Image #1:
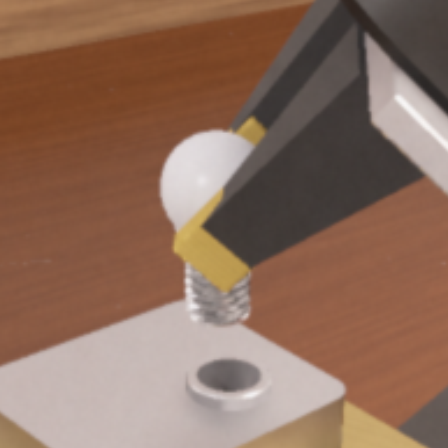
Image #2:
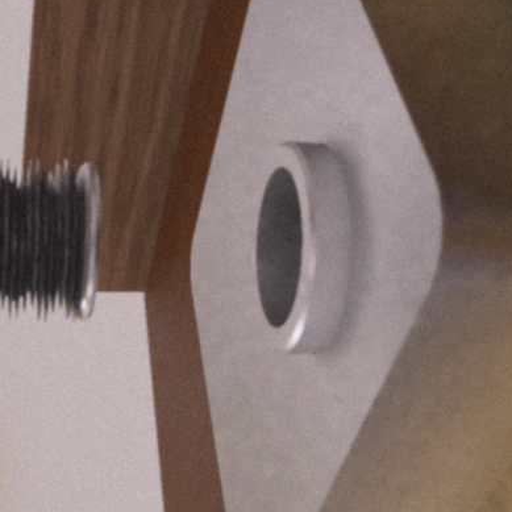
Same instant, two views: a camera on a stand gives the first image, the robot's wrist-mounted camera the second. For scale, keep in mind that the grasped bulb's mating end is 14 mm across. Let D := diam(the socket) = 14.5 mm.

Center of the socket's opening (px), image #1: [229, 375]
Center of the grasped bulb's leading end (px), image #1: [218, 313]
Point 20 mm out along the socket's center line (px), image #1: [229, 295]
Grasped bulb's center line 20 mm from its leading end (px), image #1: [218, 228]
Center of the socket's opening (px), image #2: [277, 247]
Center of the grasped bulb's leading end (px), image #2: [92, 241]
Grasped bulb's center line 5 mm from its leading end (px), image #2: [28, 239]
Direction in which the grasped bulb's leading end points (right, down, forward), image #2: [0.90, 0.04, 0.43]
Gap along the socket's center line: 15.5 mm
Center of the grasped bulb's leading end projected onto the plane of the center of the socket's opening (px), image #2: [269, 247]
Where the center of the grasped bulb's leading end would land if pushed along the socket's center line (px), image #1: [217, 374]
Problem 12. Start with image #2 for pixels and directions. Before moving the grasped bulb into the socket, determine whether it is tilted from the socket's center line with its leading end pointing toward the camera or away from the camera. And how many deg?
0 degrees
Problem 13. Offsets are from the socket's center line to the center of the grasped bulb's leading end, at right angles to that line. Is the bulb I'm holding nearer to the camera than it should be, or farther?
It's farther than it should be.
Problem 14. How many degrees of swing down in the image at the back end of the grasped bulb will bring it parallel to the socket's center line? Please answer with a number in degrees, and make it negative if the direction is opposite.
0
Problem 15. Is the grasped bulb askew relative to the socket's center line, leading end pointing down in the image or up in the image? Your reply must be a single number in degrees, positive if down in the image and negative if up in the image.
0
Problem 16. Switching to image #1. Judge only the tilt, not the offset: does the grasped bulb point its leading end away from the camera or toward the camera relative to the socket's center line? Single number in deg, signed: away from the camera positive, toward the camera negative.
0
